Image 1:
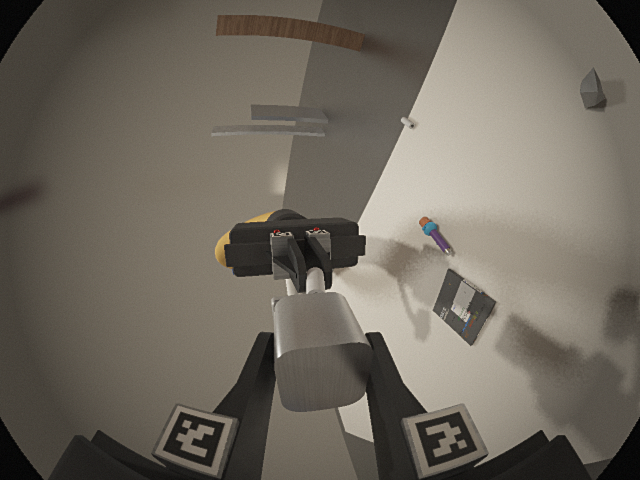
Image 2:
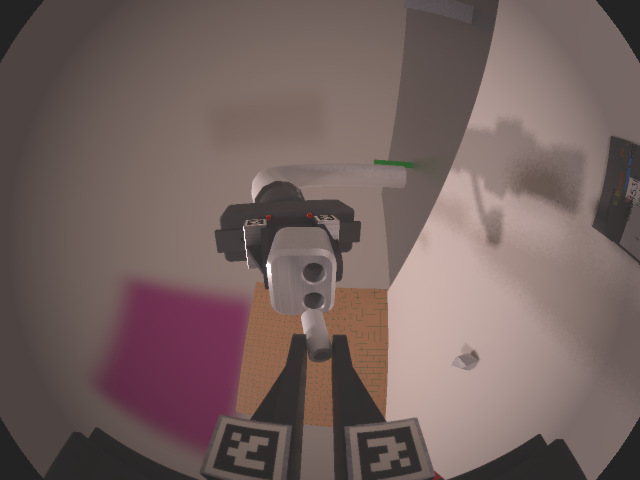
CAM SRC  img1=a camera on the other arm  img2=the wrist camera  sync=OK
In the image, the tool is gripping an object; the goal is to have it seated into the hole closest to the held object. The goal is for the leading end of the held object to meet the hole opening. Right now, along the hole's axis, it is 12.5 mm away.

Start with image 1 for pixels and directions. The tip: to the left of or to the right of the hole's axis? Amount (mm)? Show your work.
Tip at (316, 297), hole at (323, 309)
Gap along the axis ≈ 12.5 mm
Pushed straight in, it lands at (320, 310)
Its miss has a component of 3.8 px to the left
Scale that way ≈ 2.14 px/mm
Offset = 3.8 / 2.14 = 1.8 mm
So: Left, 1.8 mm

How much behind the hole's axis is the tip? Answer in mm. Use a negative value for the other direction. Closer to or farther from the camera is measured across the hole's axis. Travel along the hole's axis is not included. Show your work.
Tip at (316, 297), hole at (323, 309)
Gap along the axis ≈ 12.5 mm
Pushed straight in, it lands at (320, 310)
Its miss has a component of 0.2 px away from the viewer
Scale that way ≈ 1.72 px/mm
Offset = 0.2 / 1.72 = 0.1 mm
So: +0.1

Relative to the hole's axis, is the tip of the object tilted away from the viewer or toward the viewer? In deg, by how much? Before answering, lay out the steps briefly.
Tip at (316, 297)
20 mm back along its center line: (315, 276)
If it were straight, that would be at (311, 280)
The difference has a component of 2.3 px toward the viewer
At about 1.5 px/mm, that's 2.3 / 1.5 = 1.5 mm
Its tail end leans asin(1.5 / 20) = 4° that way, so its tip points away from the viewer
So: Away, 4°

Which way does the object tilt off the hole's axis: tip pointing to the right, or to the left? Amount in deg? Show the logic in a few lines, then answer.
Tip at (316, 297)
20 mm back along its center line: (315, 276)
If it were straight, that would be at (311, 280)
The difference has a component of 4.8 px to the right
At about 1.69 px/mm, that's 4.8 / 1.69 = 2.8 mm
Its tail end leans asin(2.8 / 20) = 8° that way, so its tip points to the left
So: Left, 8°

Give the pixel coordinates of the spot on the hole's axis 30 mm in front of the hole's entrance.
(314, 280)

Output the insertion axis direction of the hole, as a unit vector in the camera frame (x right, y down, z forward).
[0.16, 0.28, -0.95]

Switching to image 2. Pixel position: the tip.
(311, 316)

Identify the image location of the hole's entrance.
(314, 301)

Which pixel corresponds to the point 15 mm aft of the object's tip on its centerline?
(317, 341)

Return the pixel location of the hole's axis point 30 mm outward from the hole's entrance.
(318, 344)

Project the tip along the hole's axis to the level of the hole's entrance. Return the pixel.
(310, 301)
